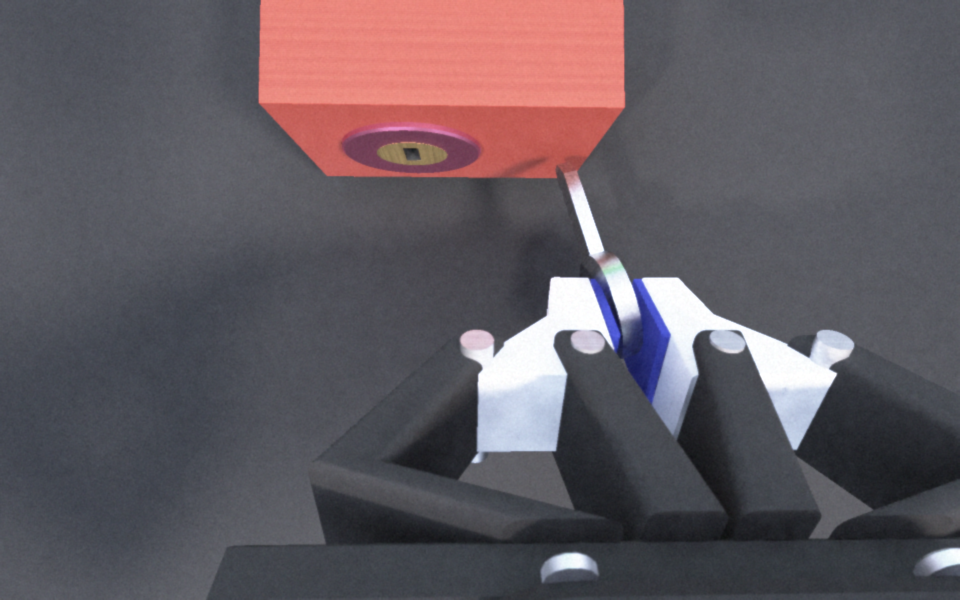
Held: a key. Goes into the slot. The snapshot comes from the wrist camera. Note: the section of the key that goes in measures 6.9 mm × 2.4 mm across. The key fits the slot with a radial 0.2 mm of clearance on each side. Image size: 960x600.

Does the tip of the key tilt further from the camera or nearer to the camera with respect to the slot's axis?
Further
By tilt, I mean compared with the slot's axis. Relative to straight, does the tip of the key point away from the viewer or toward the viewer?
away
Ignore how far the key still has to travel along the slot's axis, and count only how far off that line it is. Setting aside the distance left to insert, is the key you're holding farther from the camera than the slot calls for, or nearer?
Farther
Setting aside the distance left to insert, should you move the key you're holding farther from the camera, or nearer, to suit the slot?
Nearer
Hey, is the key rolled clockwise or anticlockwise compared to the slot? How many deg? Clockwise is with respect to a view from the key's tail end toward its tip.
0.0°
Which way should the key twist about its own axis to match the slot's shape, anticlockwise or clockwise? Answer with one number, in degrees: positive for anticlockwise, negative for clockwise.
0.0
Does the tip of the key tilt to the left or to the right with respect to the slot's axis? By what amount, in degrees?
15.7° left
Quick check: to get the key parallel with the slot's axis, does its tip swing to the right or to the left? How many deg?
15.7° right
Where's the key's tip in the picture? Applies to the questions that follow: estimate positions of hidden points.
(562, 165)
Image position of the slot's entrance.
(412, 154)
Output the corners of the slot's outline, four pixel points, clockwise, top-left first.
(402, 147), (418, 147), (421, 160), (407, 160)
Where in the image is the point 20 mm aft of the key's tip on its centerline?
(595, 264)
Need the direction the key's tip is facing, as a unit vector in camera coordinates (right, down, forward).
[-0.27, -0.94, 0.19]
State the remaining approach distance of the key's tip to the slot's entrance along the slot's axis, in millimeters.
1.6 mm
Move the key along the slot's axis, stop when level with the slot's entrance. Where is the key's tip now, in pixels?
(562, 157)
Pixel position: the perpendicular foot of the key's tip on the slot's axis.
(412, 163)
